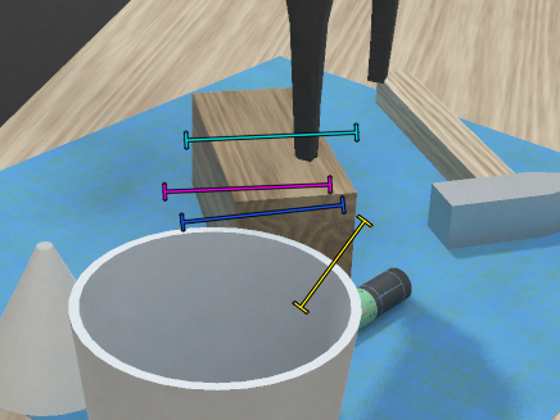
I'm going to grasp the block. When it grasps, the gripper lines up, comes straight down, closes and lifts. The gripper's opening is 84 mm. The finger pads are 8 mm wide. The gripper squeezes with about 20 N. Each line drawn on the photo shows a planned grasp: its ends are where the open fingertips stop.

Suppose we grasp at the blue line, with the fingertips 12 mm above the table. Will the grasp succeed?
Yes
